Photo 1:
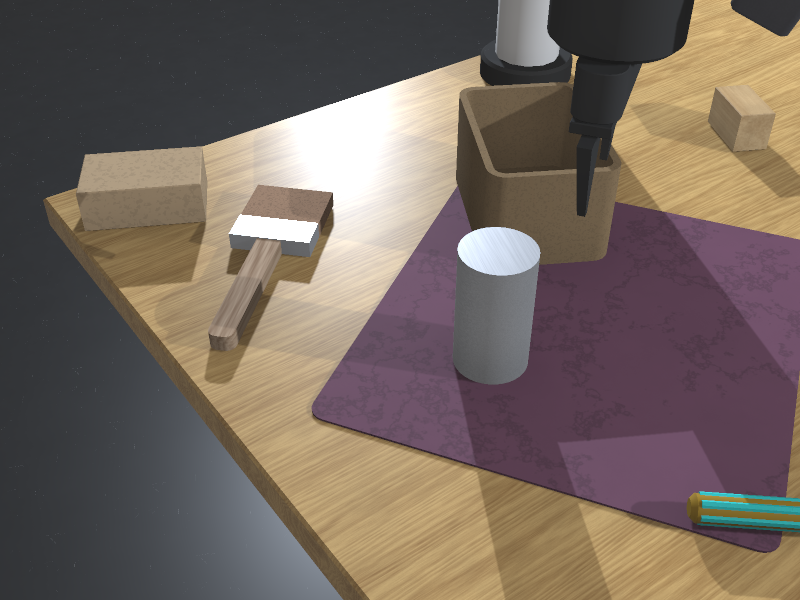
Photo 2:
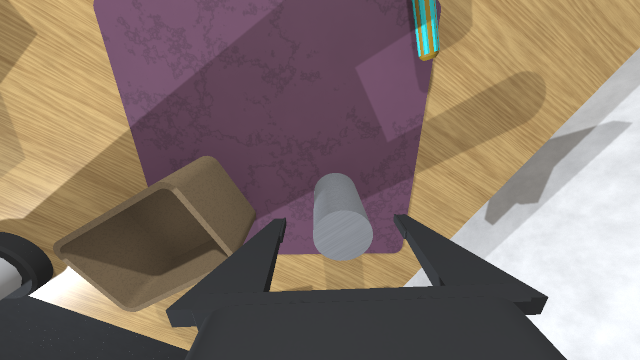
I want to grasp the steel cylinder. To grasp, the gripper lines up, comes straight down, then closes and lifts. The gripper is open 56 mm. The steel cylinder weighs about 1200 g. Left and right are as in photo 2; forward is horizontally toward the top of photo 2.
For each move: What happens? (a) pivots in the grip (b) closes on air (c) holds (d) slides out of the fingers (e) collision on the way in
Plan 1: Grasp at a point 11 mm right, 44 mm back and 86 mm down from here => c
